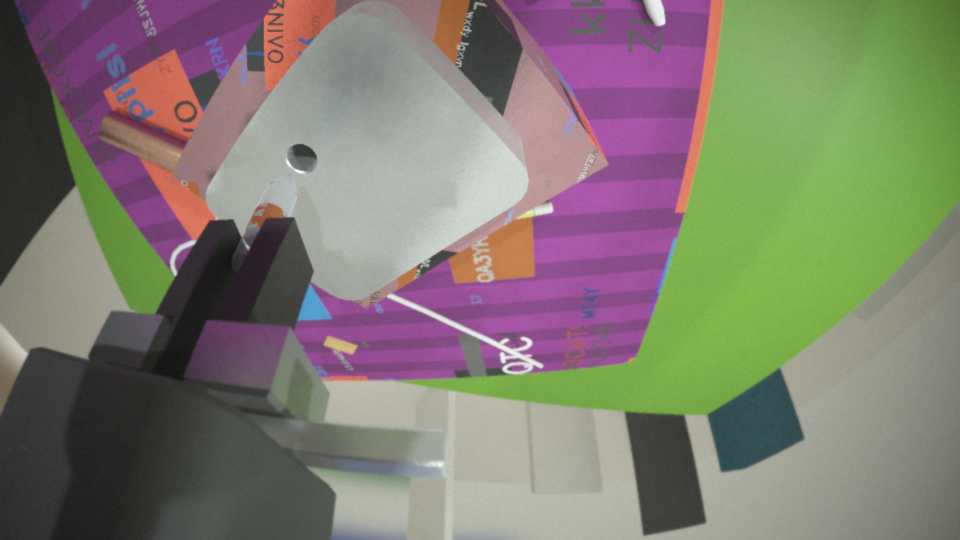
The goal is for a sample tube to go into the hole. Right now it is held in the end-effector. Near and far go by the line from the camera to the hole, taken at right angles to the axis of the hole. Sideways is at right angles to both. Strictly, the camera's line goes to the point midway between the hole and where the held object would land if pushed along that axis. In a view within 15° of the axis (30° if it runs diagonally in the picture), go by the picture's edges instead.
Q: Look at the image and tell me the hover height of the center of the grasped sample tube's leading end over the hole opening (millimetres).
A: 10
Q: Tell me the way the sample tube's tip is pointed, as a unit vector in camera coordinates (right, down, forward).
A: [-0.04, -0.76, 0.65]
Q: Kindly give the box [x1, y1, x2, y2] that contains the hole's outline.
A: [286, 144, 316, 172]
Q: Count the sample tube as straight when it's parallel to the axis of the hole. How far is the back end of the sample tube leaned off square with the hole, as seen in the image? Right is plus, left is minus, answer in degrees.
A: 3°
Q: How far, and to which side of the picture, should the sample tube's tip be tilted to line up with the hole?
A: 3° to the right
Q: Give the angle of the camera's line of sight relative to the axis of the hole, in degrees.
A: 39
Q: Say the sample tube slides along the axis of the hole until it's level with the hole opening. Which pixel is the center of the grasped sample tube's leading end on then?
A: [300, 158]
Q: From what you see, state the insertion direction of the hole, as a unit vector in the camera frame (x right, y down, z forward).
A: [0.00, -0.74, 0.67]
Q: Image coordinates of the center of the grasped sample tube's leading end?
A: [289, 176]
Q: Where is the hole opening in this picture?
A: [301, 158]
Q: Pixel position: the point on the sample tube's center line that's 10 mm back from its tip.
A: [279, 197]
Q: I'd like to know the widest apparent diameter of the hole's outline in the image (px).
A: 32
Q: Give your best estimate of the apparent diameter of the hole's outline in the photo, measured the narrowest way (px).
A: 26
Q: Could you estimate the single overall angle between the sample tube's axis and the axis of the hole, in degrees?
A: 3
